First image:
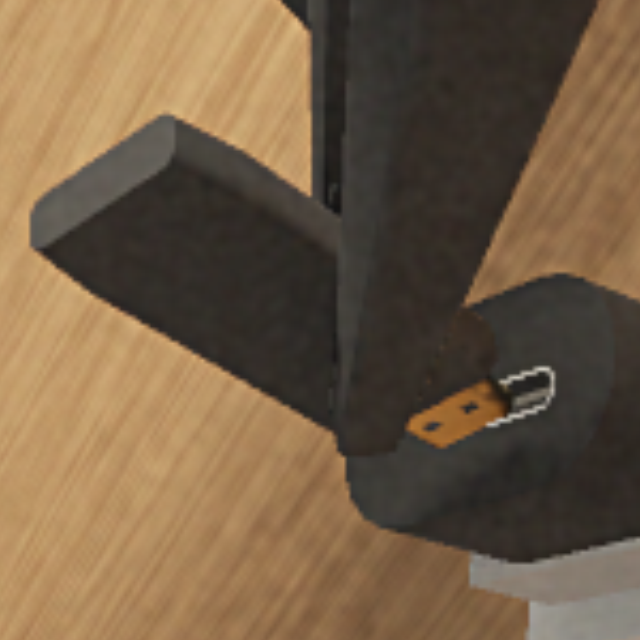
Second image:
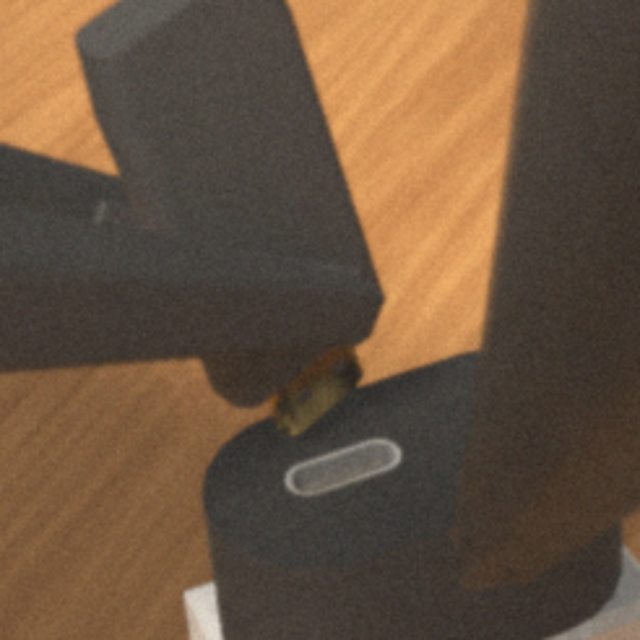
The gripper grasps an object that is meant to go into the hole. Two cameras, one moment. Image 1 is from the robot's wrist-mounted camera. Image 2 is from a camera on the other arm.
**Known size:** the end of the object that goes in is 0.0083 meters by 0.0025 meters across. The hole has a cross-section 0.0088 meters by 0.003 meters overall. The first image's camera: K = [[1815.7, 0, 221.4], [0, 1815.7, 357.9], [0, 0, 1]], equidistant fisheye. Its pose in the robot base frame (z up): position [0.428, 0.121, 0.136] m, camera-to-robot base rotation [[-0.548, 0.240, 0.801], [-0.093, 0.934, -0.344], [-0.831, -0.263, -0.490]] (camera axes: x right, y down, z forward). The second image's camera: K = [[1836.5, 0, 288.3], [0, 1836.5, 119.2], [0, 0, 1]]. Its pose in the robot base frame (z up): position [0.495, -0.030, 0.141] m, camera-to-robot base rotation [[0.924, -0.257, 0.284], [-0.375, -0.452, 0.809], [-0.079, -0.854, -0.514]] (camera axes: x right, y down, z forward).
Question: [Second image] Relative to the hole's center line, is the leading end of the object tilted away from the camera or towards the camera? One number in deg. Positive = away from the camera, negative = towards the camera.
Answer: 9
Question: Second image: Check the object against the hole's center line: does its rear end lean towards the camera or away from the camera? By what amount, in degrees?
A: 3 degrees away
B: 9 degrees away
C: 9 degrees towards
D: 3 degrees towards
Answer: C
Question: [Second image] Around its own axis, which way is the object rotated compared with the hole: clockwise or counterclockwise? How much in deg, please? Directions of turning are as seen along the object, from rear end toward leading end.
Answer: 17 degrees counterclockwise
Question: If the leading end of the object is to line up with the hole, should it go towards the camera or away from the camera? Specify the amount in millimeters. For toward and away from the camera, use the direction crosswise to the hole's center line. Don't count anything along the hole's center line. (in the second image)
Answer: 2.8 mm towards
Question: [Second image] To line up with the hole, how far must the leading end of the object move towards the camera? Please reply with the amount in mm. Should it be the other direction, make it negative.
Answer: 2.8
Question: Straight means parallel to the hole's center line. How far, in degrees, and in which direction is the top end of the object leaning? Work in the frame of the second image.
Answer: 10° to the left
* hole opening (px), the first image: (515, 397)
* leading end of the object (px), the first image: (473, 419)
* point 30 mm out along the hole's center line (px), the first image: (205, 292)
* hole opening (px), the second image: (343, 467)
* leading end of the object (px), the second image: (322, 400)
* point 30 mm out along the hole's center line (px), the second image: (315, 139)
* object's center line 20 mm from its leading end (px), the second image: (254, 222)
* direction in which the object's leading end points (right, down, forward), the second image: [0.25, 0.73, 0.64]
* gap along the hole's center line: 4.4 mm
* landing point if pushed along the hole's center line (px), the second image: (325, 444)
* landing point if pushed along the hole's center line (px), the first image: (515, 432)
